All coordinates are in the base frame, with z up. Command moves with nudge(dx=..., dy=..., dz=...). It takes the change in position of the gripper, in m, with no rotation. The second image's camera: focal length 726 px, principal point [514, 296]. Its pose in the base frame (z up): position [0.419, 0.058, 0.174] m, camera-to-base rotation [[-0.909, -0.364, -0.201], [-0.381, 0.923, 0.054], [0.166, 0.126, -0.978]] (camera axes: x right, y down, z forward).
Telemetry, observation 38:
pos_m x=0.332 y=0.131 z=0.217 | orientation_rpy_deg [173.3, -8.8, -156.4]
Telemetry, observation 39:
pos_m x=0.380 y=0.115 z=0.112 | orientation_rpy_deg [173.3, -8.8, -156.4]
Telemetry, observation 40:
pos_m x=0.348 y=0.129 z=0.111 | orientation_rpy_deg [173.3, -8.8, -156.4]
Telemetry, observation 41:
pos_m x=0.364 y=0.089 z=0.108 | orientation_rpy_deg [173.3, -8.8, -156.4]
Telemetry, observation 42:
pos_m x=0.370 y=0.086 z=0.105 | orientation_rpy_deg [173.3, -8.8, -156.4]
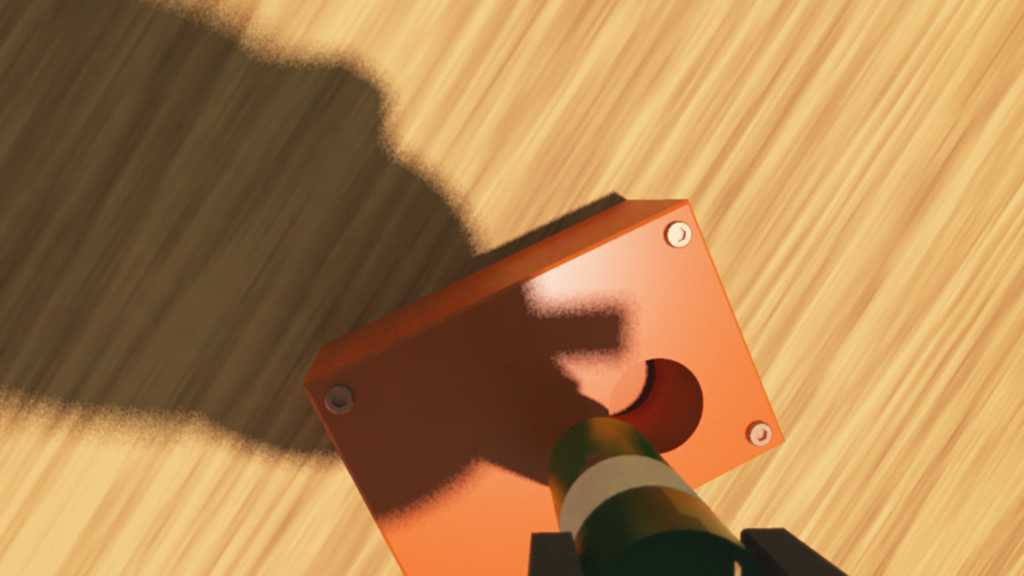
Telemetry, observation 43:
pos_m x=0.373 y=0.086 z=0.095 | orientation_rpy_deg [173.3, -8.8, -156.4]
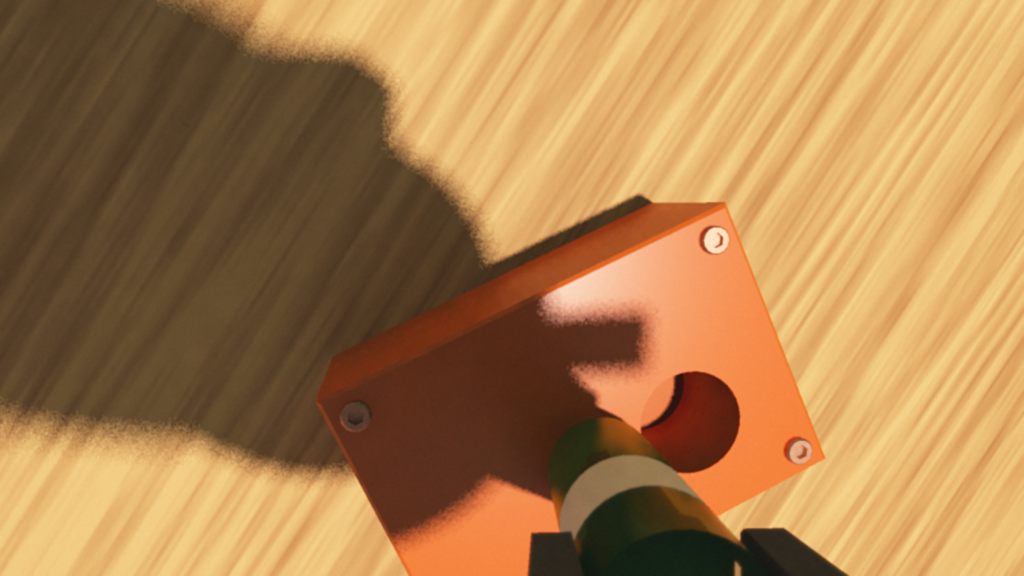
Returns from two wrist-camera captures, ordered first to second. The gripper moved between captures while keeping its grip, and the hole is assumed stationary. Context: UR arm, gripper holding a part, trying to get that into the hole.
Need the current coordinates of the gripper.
x=0.373 y=0.086 z=0.095
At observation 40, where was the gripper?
x=0.348 y=0.129 z=0.111
